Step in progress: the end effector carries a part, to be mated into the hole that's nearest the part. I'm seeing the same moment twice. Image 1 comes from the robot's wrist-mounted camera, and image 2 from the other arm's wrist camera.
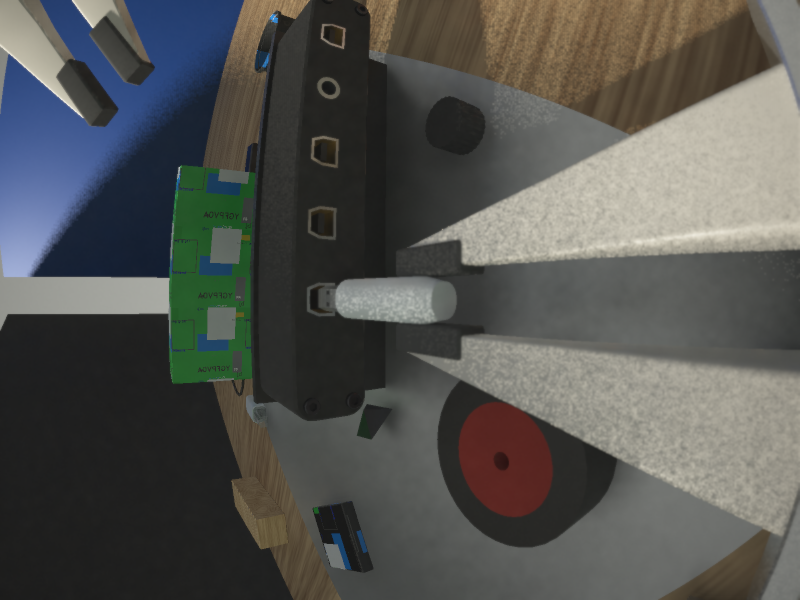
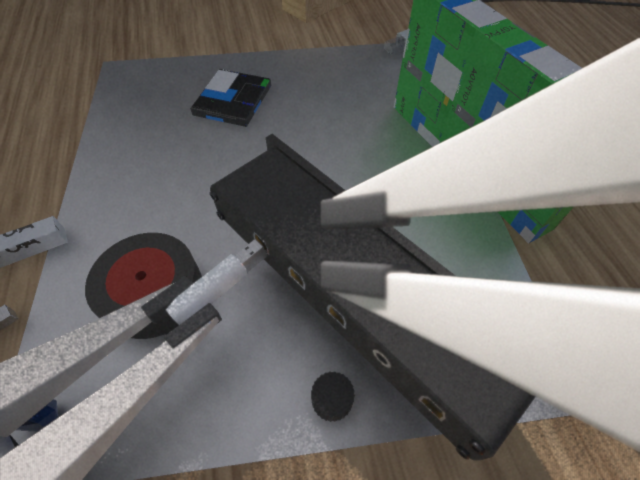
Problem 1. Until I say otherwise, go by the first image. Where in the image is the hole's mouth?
(321, 299)

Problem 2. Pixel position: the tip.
(328, 298)

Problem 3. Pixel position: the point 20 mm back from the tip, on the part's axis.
(366, 299)

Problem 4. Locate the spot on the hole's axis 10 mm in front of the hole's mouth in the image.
(335, 299)

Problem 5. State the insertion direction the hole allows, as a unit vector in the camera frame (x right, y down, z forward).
[-0.59, 0.00, 0.81]

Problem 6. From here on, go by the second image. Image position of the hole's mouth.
(260, 242)

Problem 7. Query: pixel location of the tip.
(260, 246)

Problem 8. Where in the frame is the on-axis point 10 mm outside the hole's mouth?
(243, 255)

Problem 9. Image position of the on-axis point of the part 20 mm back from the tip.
(226, 274)

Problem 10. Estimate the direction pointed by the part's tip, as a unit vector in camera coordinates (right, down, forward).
[0.73, -0.63, 0.28]

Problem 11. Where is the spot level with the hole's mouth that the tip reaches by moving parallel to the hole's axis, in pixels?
(261, 245)

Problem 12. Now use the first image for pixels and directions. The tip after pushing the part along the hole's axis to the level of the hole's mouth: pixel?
(327, 298)

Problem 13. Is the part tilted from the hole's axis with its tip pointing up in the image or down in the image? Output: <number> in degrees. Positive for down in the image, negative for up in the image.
-1

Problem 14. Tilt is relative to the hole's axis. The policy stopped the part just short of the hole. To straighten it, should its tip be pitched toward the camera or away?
Its tip should be pitched away from the camera.

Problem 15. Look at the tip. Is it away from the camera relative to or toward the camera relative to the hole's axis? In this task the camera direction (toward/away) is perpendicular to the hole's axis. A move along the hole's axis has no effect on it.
away

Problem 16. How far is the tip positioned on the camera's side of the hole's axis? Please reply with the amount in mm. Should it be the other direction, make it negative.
-2

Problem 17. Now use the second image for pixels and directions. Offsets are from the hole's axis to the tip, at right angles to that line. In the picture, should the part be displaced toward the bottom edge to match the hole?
No

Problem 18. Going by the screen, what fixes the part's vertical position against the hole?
Bring it higher

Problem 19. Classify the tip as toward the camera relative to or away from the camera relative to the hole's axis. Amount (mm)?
2 mm away

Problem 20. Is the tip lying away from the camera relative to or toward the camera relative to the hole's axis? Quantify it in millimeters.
2 mm away
